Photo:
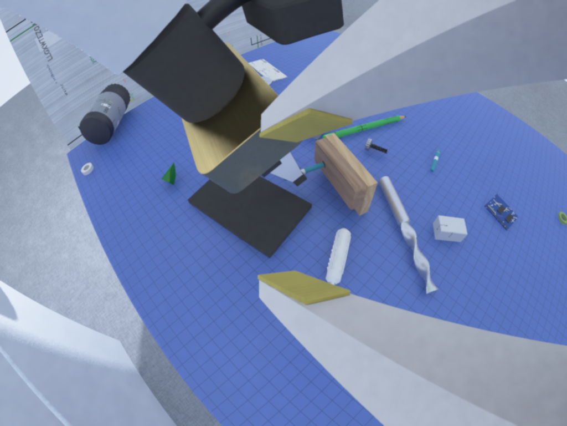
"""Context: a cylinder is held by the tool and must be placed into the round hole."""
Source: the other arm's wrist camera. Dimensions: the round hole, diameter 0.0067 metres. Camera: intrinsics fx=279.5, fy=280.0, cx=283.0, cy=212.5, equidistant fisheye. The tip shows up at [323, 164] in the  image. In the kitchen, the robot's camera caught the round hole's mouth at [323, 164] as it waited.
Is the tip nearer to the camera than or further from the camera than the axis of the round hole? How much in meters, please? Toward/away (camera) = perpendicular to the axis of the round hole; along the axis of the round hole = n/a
Hard to tell from this view: probably between 0.004 m nearer and 0.007 m further. A closer look or another angle would help.

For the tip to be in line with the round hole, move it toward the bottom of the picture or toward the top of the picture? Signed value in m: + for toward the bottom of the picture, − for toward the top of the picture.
0.000

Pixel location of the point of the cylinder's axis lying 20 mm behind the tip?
[305, 170]

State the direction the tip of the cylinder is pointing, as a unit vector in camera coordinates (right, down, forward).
[0.91, -0.36, 0.21]

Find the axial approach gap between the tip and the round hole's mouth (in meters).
0.000

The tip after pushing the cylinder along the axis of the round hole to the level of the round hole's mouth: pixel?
[323, 164]
